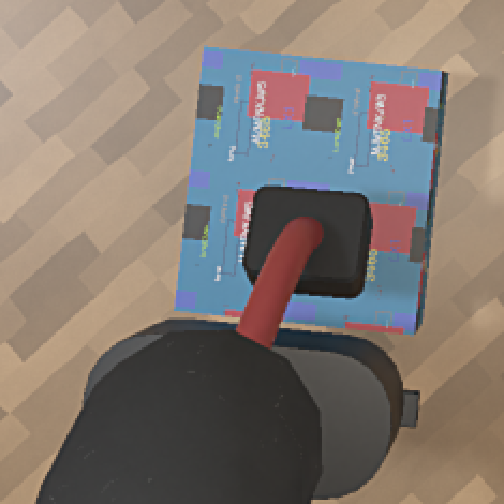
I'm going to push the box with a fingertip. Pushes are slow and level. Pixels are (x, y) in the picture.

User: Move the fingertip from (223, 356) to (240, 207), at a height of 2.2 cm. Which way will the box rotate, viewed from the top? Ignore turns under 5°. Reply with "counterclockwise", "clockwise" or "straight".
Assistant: clockwise

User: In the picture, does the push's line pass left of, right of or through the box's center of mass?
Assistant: Left of it

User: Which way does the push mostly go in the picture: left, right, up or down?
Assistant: up
